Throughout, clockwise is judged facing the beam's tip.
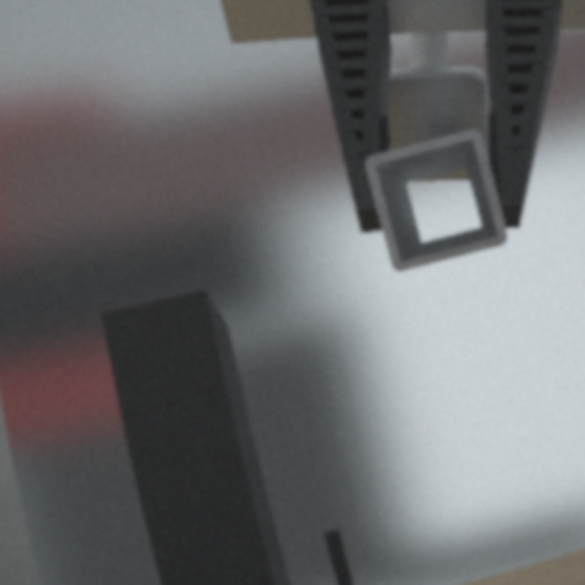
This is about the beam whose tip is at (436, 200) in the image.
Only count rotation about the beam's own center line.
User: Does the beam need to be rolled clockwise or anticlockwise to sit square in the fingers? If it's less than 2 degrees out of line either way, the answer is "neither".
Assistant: clockwise
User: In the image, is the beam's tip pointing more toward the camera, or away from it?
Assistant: toward
